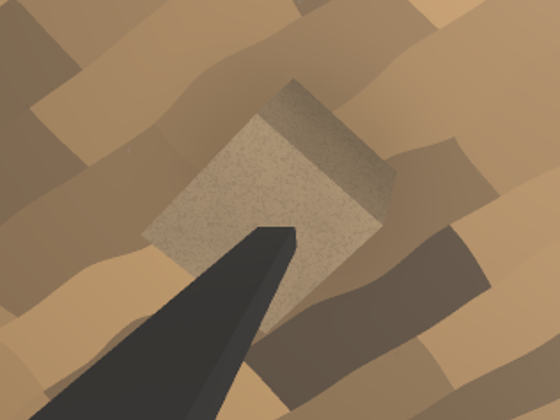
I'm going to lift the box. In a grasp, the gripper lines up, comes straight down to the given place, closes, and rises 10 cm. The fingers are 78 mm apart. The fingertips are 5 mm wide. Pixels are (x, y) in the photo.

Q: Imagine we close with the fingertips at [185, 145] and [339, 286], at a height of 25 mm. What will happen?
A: It's held firmly, and lifts cleanly.
